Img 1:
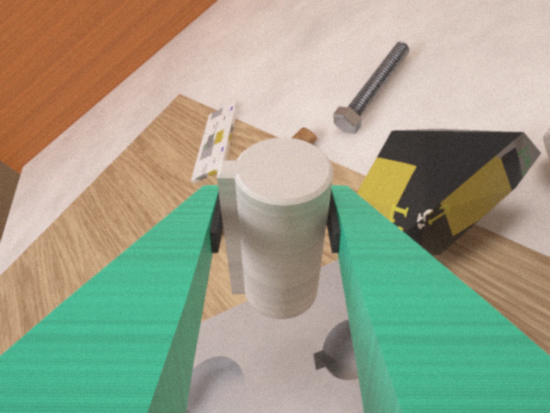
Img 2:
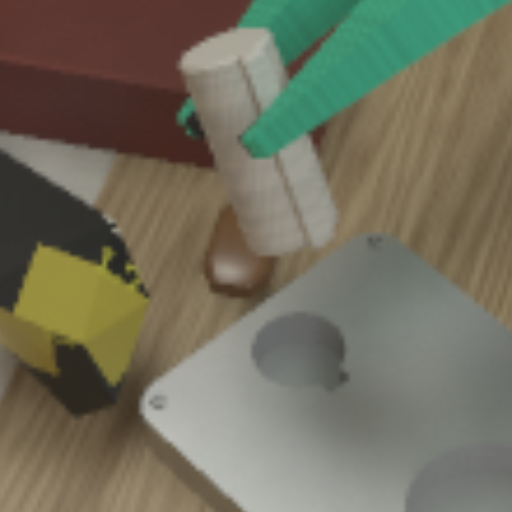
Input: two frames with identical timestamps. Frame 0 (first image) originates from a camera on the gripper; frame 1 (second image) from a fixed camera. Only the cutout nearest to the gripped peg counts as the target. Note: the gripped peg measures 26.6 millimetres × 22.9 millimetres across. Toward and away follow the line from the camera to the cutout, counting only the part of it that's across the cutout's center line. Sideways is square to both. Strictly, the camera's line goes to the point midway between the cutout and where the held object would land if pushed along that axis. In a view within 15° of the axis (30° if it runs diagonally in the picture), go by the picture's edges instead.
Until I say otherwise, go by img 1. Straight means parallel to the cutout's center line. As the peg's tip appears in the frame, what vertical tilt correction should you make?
Tip tilted up

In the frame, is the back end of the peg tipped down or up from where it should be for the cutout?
up
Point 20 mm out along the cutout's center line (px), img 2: [296, 301]
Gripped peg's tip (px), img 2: [294, 234]

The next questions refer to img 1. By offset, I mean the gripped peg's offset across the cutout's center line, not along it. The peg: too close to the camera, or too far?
Too far

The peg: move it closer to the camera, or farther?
Closer
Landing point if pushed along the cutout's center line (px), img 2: [300, 354]
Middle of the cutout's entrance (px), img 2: [298, 349]
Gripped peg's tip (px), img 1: [281, 287]

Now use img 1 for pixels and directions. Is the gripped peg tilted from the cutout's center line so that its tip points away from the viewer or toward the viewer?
Away

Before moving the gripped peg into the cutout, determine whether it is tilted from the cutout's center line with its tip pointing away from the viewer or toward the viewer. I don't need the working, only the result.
Away
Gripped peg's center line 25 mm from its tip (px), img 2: [260, 143]
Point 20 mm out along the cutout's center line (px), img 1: [326, 325]

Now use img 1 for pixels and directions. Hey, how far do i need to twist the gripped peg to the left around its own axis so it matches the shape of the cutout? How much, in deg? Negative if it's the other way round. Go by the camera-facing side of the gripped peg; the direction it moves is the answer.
-6
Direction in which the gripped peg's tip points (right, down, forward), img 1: [0.01, 0.67, 0.74]
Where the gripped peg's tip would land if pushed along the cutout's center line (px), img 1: [347, 347]
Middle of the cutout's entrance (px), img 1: [350, 348]
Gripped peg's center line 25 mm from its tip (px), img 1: [282, 237]

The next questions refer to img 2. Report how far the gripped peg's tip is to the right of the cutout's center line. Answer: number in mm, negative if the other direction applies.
0.4
